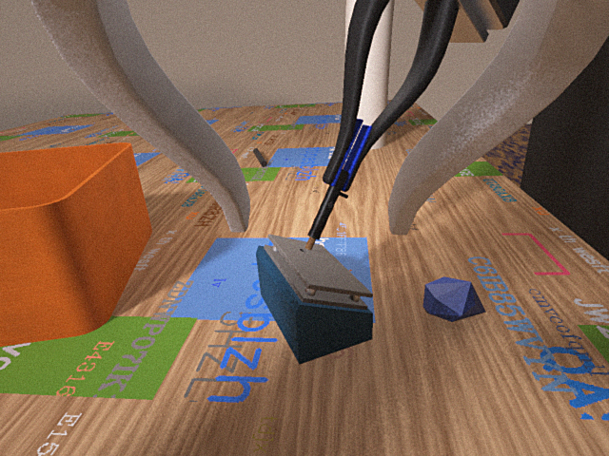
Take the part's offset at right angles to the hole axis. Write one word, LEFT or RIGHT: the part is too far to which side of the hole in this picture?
RIGHT
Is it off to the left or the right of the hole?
right
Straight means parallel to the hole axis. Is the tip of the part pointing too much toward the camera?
Yes
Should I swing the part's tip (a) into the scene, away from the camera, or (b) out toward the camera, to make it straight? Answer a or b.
a
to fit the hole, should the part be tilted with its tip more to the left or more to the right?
right
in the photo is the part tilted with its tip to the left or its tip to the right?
left
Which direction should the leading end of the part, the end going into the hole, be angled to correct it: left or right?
right
